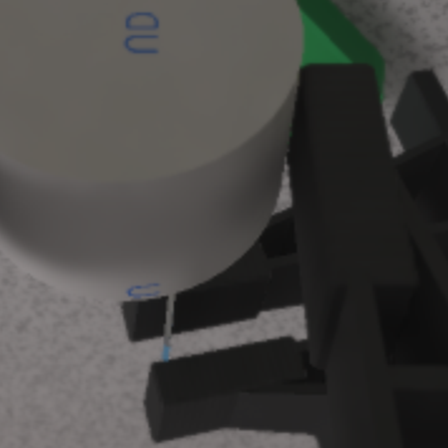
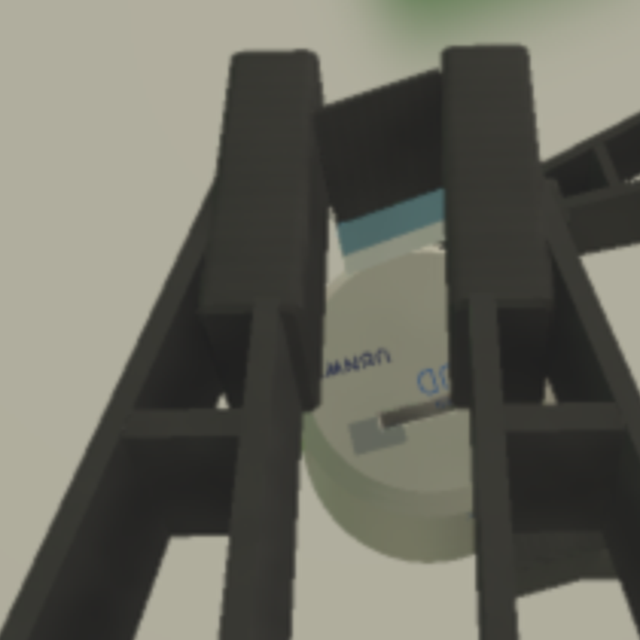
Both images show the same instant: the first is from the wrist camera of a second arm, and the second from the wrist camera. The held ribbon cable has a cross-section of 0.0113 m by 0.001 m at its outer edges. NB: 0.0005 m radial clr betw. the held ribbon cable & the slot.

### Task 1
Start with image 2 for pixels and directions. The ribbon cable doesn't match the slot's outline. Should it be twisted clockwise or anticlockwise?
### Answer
clockwise
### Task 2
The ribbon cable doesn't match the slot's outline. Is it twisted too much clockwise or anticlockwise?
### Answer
anticlockwise
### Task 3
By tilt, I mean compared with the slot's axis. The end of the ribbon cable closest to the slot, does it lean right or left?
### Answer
It leans right.
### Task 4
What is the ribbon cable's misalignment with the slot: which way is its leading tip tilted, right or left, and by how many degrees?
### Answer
Right, 3 degrees
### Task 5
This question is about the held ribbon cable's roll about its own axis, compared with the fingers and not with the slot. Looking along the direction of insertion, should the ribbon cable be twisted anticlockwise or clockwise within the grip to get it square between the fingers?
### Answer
clockwise
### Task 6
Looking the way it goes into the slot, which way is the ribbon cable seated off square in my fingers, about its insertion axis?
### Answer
Counterclockwise
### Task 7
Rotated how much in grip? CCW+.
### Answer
+20°
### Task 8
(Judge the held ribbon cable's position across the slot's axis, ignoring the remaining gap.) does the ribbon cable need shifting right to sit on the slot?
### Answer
yes
